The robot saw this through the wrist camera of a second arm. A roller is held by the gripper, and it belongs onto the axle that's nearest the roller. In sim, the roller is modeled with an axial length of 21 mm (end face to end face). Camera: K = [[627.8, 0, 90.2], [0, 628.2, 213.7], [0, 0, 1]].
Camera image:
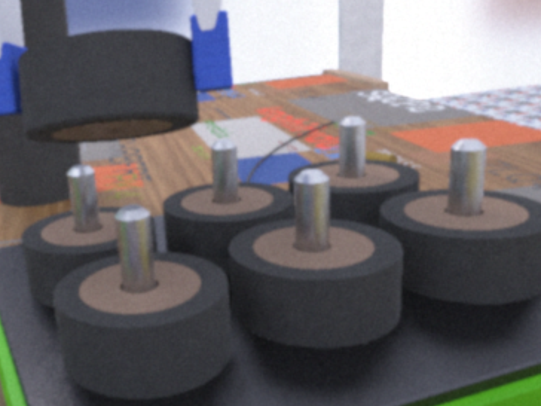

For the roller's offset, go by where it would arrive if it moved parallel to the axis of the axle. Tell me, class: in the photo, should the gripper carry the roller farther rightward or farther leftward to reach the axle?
It should carry it farther rightward.

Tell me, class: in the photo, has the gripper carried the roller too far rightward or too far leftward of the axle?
It has carried it too far leftward.

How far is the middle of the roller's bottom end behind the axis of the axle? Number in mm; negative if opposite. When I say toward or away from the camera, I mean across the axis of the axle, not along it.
12.0

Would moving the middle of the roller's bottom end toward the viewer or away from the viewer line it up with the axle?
toward

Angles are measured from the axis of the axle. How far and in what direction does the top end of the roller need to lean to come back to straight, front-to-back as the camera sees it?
18° toward the camera

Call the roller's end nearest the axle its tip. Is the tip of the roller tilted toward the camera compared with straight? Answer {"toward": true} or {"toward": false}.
{"toward": true}

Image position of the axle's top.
(131, 207)

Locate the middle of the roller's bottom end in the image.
(111, 131)

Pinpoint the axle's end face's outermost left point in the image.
(121, 208)

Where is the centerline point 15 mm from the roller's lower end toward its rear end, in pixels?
(107, 76)

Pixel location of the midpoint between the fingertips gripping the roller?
(109, 102)

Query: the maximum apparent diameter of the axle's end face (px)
20

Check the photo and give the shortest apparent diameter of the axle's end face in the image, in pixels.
6

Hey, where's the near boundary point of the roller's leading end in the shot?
(110, 117)

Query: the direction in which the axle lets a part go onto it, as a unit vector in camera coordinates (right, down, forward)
[0.12, 0.94, 0.31]

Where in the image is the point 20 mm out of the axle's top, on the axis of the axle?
(123, 132)

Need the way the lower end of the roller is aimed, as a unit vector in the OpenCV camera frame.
[0.08, 1.00, -0.01]

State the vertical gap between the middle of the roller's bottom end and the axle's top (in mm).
18.4

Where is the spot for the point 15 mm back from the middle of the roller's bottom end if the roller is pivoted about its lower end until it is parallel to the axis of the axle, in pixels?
(105, 75)

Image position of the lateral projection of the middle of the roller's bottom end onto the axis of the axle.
(124, 138)

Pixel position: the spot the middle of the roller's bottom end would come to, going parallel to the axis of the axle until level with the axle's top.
(118, 195)

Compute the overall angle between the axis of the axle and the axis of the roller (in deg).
18
